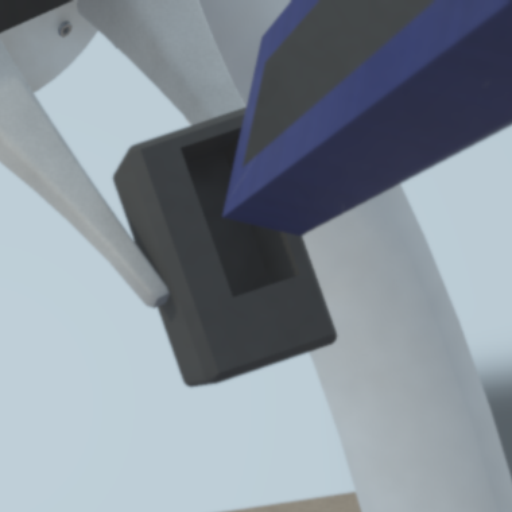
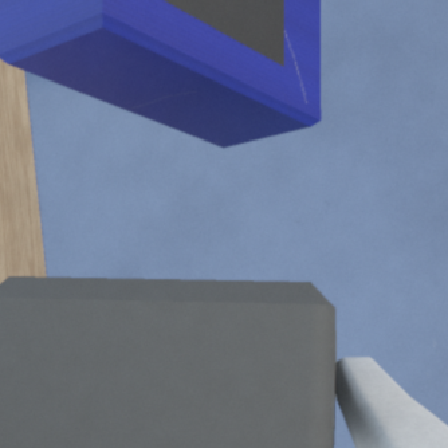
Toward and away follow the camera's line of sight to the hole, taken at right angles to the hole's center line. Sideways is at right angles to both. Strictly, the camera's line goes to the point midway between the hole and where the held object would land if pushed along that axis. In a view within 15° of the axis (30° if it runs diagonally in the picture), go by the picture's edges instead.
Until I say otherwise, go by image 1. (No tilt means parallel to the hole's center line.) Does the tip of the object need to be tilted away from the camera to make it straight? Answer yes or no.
yes
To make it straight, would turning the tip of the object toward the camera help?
No
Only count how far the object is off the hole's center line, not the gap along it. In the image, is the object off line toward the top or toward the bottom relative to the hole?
Toward the top
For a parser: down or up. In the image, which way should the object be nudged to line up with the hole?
down
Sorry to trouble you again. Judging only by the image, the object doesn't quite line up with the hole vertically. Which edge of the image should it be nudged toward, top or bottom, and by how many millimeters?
Bottom, 6.4 mm
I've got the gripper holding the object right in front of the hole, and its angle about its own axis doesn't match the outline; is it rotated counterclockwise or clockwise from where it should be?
It's rotated 32° clockwise from where it should be.
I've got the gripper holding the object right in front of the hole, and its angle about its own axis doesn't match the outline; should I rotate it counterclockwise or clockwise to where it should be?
Rotate it 32° counterclockwise.
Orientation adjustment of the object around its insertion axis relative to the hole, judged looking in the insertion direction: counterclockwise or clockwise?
counterclockwise
